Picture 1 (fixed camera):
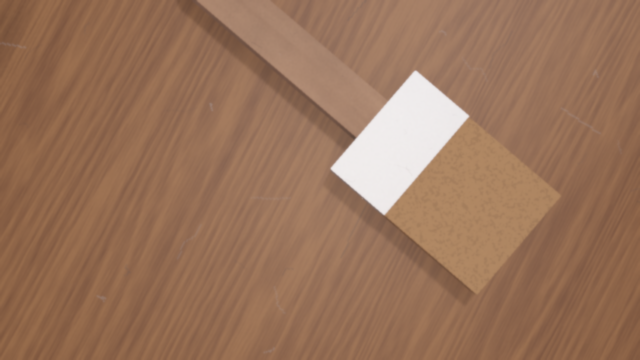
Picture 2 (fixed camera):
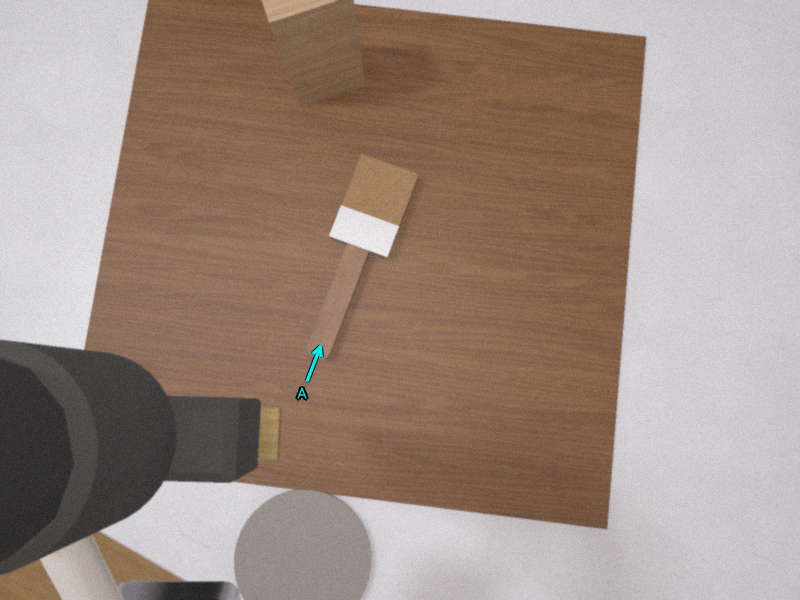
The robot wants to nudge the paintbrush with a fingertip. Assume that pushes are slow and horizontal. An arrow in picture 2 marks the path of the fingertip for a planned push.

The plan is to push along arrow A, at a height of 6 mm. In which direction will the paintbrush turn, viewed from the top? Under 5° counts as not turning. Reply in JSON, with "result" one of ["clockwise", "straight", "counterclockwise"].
{"result": "straight"}
